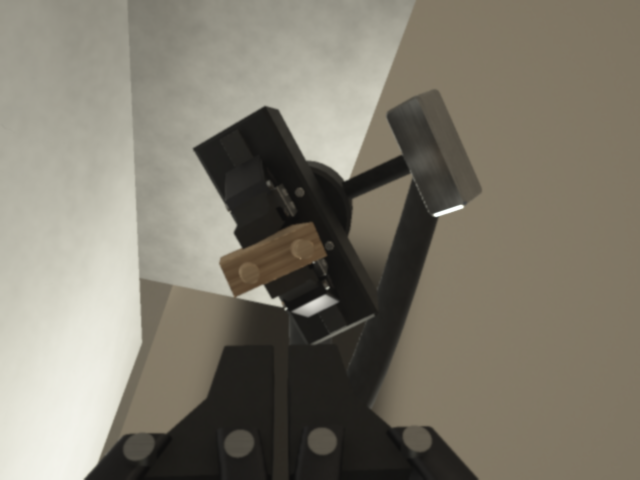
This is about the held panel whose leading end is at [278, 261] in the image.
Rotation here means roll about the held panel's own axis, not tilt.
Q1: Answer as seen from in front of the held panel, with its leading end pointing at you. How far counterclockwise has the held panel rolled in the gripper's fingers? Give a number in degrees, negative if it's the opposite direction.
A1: -6.0
